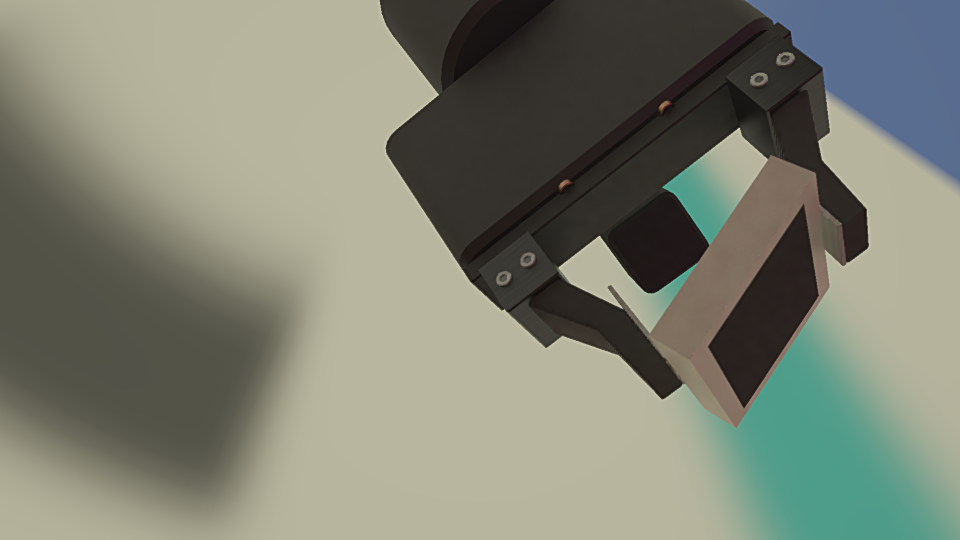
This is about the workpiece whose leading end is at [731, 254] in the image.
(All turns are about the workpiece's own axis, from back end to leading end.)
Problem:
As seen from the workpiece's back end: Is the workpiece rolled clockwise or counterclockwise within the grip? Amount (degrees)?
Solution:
Clockwise, 20°

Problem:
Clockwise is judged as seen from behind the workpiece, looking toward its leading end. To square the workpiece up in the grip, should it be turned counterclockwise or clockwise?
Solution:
Counterclockwise

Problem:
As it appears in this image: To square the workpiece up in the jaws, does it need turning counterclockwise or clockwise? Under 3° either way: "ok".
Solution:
Clockwise

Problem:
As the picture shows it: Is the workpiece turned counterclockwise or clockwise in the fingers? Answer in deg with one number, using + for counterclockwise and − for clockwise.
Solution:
20
